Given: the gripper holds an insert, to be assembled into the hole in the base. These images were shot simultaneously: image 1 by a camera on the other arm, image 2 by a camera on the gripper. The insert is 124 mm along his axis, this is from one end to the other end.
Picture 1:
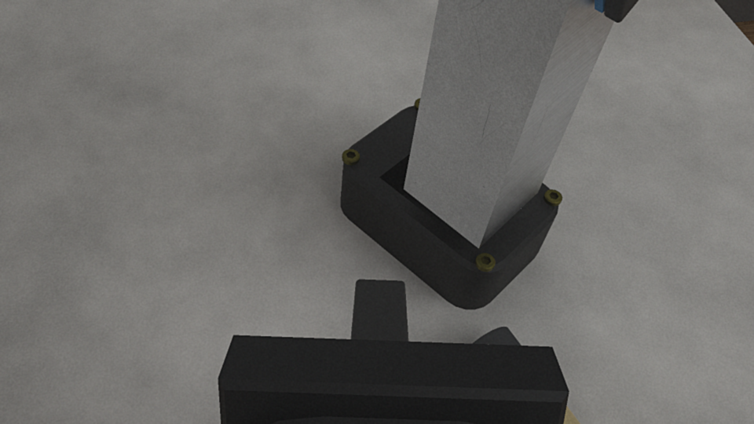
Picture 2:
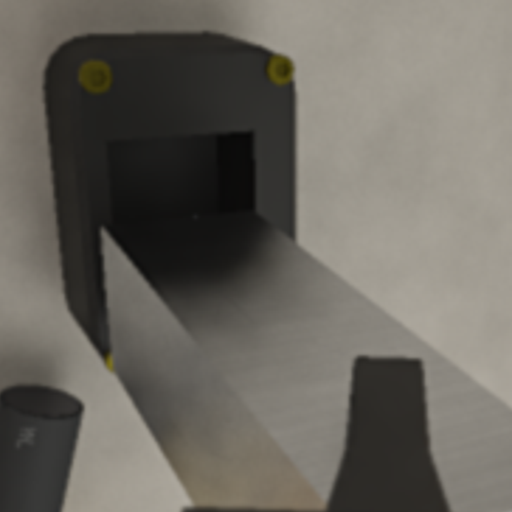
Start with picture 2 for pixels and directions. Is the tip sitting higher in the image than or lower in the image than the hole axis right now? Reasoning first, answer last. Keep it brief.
Tip at [183, 289], hole at [186, 209]
Gap along the axis ≈ 11.7 mm
Pushed straight in, it lands at [167, 274]
Its miss has a component of 60.5 px down in the image
Scale that way ≈ 4.04 px/mm
Offset = 60.5 / 4.04 = 15.0 mm
So: Lower
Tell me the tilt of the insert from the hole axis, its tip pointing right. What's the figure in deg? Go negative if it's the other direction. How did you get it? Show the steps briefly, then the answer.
Tip at [183, 289]
50 mm back along its center line: [264, 381]
If it were straight, that would be at [271, 376]
The difference has a component of 7.1 px left
At about 5.1 px/mm, that's 7.1 / 5.1 = 1.4 mm
Its back end leans asin(1.4 / 50) = 2° that way, so its tip points right
So: +2
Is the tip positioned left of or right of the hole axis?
Left
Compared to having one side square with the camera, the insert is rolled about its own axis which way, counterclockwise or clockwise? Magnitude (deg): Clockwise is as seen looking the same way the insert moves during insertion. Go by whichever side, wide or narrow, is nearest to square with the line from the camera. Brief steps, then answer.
Across its tip, its midline runs from [107, 300] to [254, 280]
Square to the camera, that would run from [124, 339] to [240, 241]
So it's rolled about 35° clockwise
So: 35° clockwise
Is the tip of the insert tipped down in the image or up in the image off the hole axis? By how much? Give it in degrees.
1° up
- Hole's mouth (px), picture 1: [443, 179]
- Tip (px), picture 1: [471, 190]
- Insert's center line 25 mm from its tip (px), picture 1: [485, 145]
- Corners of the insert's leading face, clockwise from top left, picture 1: [403, 189], [464, 139], [537, 192], [478, 248]
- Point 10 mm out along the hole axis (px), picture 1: [447, 162]
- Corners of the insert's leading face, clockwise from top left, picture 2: [101, 226], [253, 210], [255, 345], [112, 370]
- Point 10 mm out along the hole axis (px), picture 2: [201, 221]
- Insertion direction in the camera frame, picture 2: [-0.49, -0.36, 0.79]
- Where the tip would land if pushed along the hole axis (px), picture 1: [465, 210]
